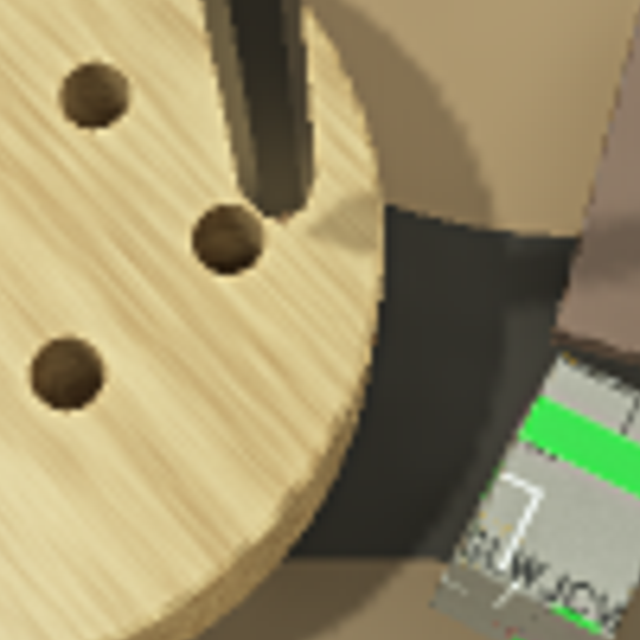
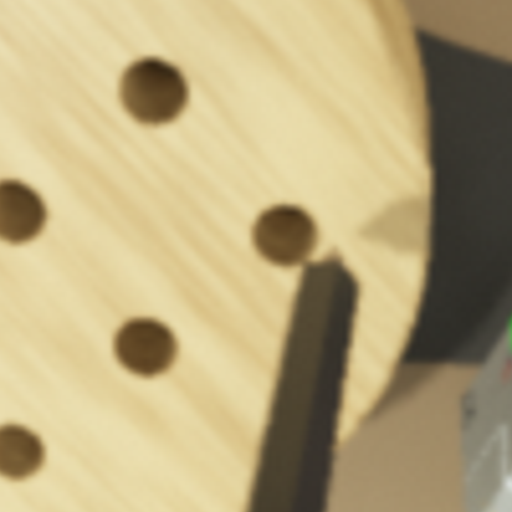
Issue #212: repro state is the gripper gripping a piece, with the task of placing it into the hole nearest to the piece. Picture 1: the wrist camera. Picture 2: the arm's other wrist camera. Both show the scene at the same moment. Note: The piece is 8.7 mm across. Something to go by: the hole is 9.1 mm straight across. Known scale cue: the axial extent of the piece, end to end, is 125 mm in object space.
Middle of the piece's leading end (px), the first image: [283, 222]
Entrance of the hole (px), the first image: [228, 239]
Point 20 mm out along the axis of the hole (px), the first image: [221, 180]
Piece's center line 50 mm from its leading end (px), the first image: [256, 34]
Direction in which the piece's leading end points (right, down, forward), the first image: [0.06, 0.28, 0.96]
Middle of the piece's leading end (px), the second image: [334, 249]
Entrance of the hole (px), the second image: [285, 236]
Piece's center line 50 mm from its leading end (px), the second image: [300, 426]
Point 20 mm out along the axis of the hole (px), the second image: [276, 297]
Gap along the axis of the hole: 5 mm
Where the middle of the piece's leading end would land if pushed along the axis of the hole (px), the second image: [336, 235]
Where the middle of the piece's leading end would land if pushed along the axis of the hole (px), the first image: [283, 236]
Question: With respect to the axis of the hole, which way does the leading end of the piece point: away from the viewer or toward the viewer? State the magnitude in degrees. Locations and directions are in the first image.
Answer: 0 degrees
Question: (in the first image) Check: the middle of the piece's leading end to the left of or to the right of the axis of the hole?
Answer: Right
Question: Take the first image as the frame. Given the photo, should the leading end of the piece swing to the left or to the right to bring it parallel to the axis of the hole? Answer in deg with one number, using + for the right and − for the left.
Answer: -2
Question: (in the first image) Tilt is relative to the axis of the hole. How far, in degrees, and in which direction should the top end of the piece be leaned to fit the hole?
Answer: 2° to the right
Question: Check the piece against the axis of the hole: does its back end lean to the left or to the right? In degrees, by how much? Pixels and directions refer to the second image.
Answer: Left, 2 degrees
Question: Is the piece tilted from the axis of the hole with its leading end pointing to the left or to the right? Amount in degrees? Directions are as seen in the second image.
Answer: Right, 2 degrees
